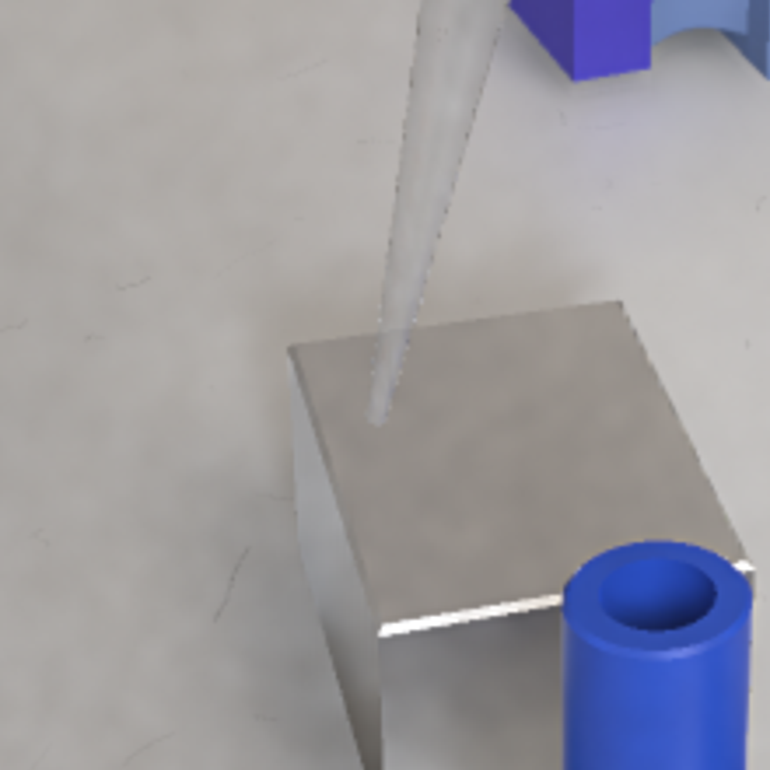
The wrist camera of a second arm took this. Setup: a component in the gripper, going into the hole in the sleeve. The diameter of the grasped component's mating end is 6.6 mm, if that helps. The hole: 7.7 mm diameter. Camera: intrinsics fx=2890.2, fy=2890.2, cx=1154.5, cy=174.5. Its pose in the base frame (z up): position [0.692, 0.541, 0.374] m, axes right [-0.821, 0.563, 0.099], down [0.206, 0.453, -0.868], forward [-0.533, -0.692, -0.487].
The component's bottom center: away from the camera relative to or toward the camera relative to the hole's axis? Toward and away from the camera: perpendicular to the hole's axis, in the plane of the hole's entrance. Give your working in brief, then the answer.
Bottom at [375, 419], hole at [657, 594]
Gap along the axis ≈ 7.6 mm
Pushed straight in, it lands at [379, 511]
Its miss has a component of 93.1 px away from the camera
Scale that way ≈ 9.12 px/mm
Offset = 93.1 / 9.12 = 10.2 mm
=> away
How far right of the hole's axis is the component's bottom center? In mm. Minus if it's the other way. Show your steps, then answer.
Bottom at [375, 419], hole at [657, 594]
Gap along the axis ≈ 7.6 mm
Pushed straight in, it lands at [379, 511]
Its miss has a component of 277.2 px left
Scale that way ≈ 15.38 px/mm
Offset = 277.2 / 15.38 = 18.0 mm
=> -18.0
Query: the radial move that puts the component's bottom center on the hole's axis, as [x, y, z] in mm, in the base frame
[-12.5, 16.5, 0.0]
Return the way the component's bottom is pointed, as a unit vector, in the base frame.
[0.18, -0.08, -0.98]
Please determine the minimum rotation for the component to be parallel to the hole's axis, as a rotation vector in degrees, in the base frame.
[4, 10, 0]
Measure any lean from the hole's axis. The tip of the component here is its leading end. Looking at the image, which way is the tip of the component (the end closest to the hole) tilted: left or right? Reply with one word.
left
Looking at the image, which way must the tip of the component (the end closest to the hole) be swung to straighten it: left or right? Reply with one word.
right
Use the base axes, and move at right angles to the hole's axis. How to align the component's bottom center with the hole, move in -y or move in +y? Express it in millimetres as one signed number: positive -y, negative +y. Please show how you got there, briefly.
Move right ≈ 18.0 mm, along [-0.92, 0.39, 0.00]
Move away from the camera ≈ -10.2 mm, along [-0.39, -0.92, 0.00]
y: 18.0 × 0.39 + -10.2 × -0.92 = 16.4 mm
=> -16.4
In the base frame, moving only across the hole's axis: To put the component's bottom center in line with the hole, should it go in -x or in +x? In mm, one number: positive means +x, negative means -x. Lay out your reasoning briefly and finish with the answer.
Move right ≈ 18.0 mm, along [-0.92, 0.39, 0.00]
Move away from the camera ≈ -10.2 mm, along [-0.39, -0.92, 0.00]
x: 18.0 × -0.92 + -10.2 × -0.39 = -12.6 mm
=> -12.6
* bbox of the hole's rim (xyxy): [598, 558, 716, 631]
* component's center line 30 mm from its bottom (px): [459, 22]
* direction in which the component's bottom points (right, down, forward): [-0.29, 0.85, 0.43]
